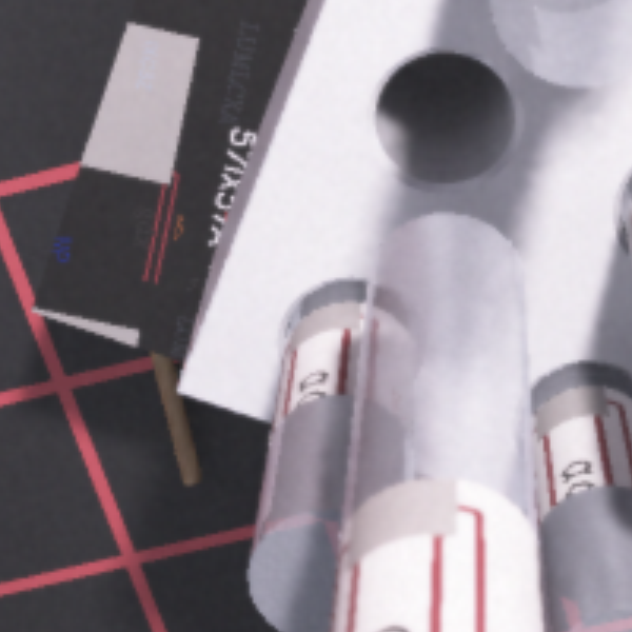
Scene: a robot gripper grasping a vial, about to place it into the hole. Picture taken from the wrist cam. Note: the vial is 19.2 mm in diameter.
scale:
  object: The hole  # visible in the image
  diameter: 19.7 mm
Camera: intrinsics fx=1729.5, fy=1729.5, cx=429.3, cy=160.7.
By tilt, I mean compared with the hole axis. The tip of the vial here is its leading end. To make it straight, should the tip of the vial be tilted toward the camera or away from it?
The tip should be tilted 5° away from the camera.
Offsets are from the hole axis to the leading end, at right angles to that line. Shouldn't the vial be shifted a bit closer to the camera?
Yes
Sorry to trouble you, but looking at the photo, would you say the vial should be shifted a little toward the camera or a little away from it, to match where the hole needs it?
toward
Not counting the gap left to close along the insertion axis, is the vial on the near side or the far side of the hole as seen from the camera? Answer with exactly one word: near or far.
far
